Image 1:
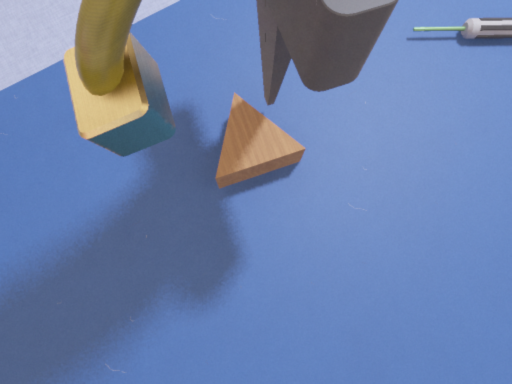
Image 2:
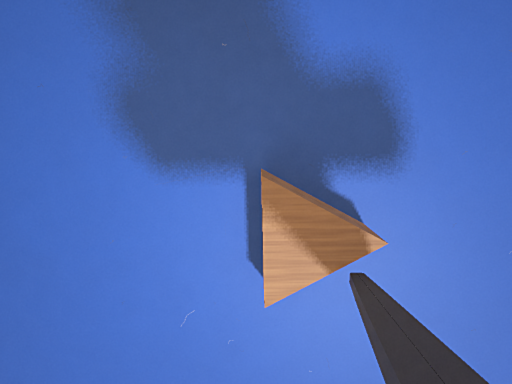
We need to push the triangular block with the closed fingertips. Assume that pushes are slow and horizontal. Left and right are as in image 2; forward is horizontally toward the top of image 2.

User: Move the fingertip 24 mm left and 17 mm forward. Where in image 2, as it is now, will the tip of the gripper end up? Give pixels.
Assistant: (317, 249)

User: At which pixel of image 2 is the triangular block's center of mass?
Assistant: (299, 234)

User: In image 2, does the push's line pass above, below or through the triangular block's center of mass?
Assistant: Through it

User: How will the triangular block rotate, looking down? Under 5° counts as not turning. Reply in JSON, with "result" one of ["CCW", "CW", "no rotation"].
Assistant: {"result": "no rotation"}
